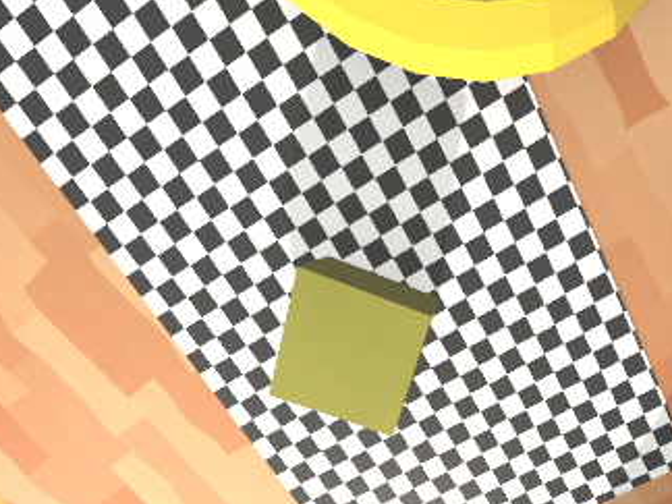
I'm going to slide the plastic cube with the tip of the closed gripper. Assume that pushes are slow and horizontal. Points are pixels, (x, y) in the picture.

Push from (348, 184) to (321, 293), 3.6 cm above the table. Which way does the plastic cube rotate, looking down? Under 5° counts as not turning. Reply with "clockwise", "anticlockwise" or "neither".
anticlockwise
